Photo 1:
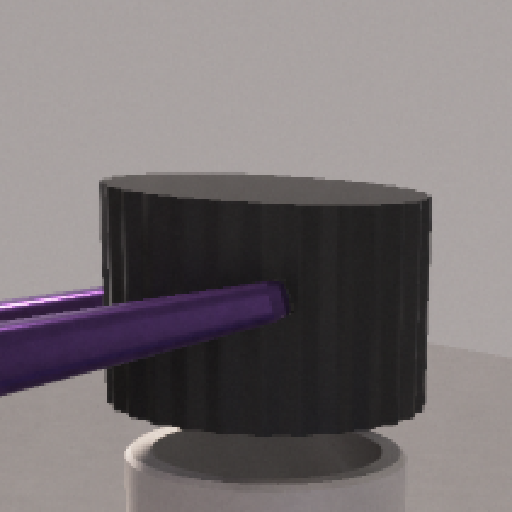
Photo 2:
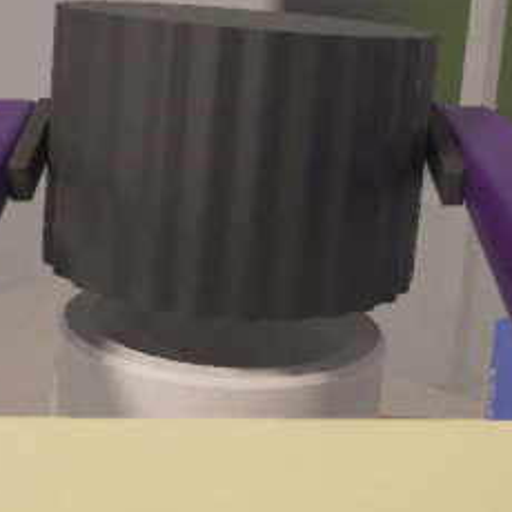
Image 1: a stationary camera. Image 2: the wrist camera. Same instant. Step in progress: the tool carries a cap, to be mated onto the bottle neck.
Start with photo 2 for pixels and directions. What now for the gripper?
It's lined up and straight, so push it straight on.

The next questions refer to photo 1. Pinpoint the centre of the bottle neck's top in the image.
[268, 448]

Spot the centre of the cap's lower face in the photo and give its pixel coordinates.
[269, 398]

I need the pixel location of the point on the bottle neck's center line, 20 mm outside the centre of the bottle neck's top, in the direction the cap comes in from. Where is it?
[268, 314]

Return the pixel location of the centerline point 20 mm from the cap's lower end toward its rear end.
[269, 262]

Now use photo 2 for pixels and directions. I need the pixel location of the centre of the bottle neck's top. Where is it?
[223, 317]

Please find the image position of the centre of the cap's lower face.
[228, 259]

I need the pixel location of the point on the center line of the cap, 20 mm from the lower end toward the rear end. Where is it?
[241, 102]

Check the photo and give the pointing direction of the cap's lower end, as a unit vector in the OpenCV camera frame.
[-0.08, 0.99, 0.15]

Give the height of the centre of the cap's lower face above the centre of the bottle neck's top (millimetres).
7.6

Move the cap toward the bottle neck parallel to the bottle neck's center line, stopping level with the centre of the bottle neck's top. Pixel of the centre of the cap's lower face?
[223, 317]

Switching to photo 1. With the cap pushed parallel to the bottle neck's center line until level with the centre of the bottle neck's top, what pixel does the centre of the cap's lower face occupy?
[269, 448]
